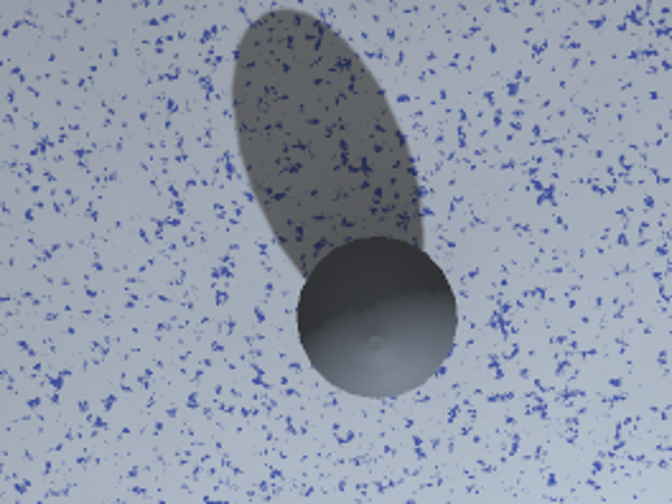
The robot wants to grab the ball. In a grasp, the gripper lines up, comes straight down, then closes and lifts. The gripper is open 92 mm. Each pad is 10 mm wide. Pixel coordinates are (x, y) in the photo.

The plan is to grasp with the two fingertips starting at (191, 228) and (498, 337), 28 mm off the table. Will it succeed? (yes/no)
yes
